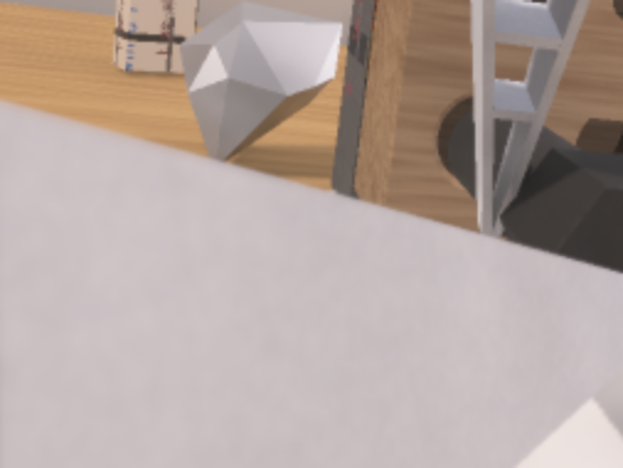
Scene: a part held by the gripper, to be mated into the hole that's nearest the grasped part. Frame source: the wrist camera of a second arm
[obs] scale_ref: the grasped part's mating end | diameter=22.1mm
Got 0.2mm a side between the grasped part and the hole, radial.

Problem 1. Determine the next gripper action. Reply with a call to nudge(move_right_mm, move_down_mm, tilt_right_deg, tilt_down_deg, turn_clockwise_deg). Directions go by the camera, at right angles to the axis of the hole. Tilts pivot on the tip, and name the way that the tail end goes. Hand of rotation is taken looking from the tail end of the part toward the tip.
nudge(-0.1, 0.0, 0, 0, 0)

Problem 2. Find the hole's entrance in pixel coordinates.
(484, 141)

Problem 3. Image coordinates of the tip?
(493, 149)

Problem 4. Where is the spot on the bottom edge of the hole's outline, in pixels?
(485, 187)

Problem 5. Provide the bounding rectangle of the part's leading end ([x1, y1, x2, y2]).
[451, 106, 534, 190]

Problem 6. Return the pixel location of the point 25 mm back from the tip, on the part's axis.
(524, 175)

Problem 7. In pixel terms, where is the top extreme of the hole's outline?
(484, 95)

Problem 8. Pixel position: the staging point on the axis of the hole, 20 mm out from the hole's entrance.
(507, 161)

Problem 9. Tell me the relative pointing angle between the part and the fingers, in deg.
66

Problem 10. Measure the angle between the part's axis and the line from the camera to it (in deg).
20

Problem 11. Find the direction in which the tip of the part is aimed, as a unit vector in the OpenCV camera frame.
[-0.30, -0.23, 0.93]

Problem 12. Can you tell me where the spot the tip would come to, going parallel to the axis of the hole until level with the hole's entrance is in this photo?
(484, 142)

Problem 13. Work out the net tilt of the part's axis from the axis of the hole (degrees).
1
